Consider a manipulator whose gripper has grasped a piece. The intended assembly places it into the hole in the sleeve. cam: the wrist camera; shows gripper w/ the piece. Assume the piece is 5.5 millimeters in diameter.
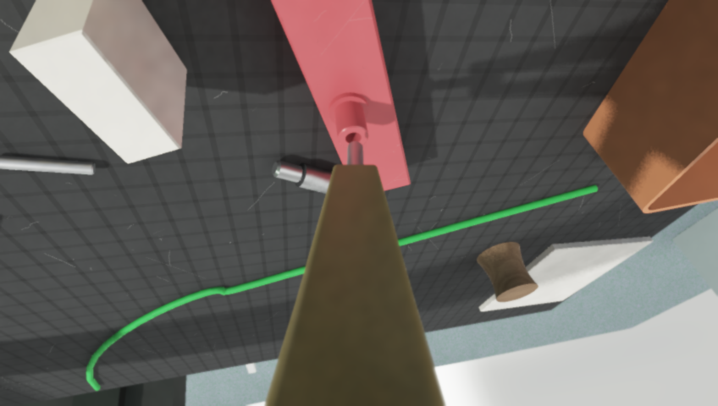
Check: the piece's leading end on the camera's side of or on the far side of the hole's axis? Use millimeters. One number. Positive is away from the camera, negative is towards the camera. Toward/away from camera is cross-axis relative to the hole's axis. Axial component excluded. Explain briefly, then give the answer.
Tip at (355, 147), hole at (353, 138)
Gap along the axis ≈ 7.4 mm
Pushed straight in, it lands at (352, 132)
Its miss has a component of 6.0 px towards the camera
Scale that way ≈ 1.97 px/mm
Offset = 6.0 / 1.97 = 3.0 mm
Final answer: -3.0

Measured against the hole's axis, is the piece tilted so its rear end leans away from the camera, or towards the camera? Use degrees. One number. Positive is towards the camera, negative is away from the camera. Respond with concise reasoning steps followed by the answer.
If it were straight, the piece would be seen about 48° from end-on
It's seen about 30° from end-on
Its rear end leans 48 - 30 = 18° towards the camera, so its tip points away from the camera
Final answer: 18

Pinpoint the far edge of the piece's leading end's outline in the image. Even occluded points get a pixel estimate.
(356, 153)

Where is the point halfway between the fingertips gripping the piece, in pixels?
(355, 187)

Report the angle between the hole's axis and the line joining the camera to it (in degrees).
46°
